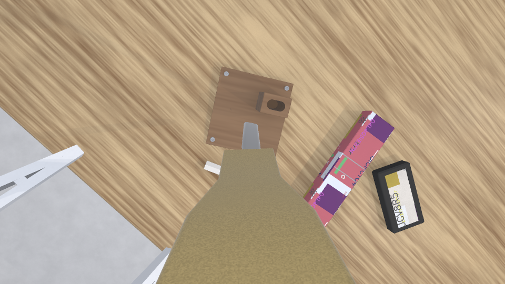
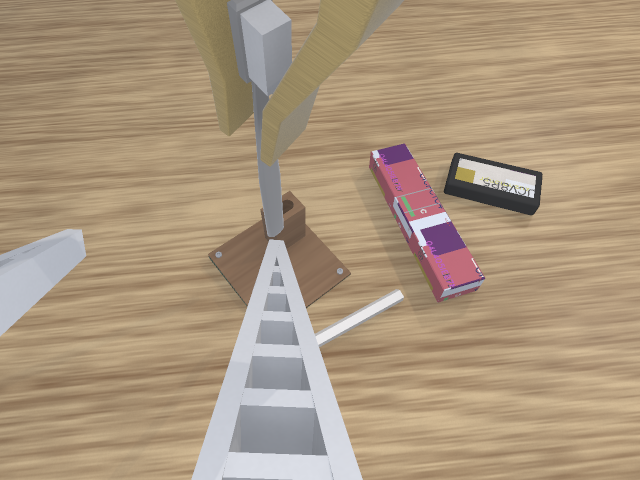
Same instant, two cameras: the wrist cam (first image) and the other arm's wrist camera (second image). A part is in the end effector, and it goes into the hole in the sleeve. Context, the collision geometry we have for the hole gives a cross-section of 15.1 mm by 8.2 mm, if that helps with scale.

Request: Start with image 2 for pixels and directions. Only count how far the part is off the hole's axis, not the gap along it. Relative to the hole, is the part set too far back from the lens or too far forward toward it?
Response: Too far forward toward the lens, 24.8 mm.

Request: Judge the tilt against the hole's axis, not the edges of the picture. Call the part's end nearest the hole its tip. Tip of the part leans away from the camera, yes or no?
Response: Yes

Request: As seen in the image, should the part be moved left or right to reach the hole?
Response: Right

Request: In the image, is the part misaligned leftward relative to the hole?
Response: Yes

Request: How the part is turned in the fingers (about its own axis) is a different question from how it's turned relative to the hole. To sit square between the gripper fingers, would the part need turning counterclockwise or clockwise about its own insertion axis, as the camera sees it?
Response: Counterclockwise

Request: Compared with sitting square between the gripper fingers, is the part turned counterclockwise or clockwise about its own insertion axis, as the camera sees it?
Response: Clockwise

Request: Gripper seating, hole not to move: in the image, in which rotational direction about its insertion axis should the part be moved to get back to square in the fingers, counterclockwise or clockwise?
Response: Counterclockwise
